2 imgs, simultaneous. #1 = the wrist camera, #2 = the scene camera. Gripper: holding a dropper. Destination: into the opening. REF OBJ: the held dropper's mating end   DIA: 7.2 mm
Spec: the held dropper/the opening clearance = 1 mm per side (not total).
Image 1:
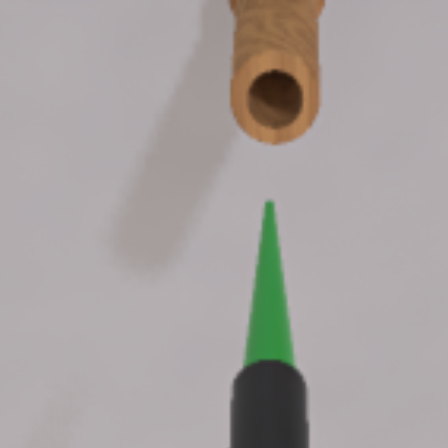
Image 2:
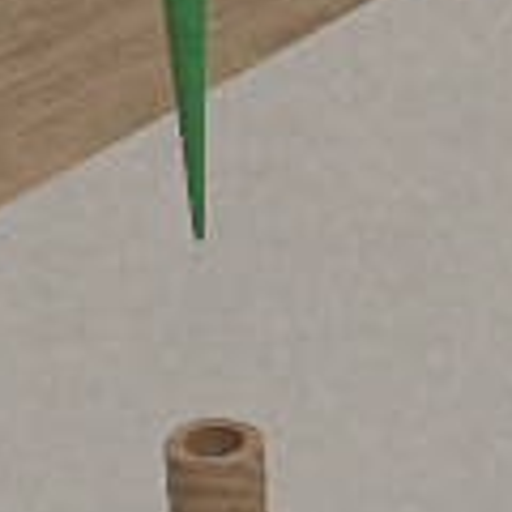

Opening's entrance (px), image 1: (275, 99)
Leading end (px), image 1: (269, 204)
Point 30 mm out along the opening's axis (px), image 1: (273, 191)
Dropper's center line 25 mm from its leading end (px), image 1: (269, 298)
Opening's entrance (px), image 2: (214, 441)
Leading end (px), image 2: (199, 238)
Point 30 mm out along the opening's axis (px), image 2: (203, 257)
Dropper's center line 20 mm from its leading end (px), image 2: (191, 108)
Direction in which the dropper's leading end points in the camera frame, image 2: [0.02, 0.87, 0.49]
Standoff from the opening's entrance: 33 mm
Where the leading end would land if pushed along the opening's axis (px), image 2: (210, 438)
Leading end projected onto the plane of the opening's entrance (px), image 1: (271, 103)
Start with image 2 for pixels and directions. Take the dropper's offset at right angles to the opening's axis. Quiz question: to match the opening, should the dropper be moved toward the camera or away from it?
Toward it
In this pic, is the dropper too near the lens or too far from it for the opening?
Too far
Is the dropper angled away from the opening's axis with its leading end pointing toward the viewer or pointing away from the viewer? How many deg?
Away, 1°
